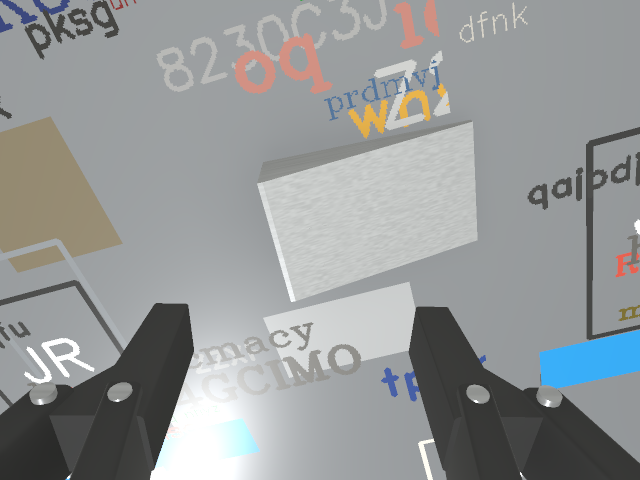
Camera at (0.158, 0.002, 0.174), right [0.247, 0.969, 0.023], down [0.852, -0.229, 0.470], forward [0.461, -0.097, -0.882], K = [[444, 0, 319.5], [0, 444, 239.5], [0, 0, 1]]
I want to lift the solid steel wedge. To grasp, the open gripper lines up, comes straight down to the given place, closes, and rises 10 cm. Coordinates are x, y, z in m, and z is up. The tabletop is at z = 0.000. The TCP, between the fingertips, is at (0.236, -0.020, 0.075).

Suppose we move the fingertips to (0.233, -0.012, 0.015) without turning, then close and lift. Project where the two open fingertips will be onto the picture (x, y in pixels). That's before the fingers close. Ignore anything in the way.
(243, 221) and (400, 224)

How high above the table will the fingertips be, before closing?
0.015 m

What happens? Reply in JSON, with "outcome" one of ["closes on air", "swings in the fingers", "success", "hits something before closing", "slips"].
{"outcome": "slips"}

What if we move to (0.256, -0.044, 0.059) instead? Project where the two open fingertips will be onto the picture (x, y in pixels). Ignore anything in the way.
(159, 359) and (342, 360)

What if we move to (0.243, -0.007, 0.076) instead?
(244, 339) and (461, 341)

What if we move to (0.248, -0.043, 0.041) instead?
(167, 306) and (336, 309)
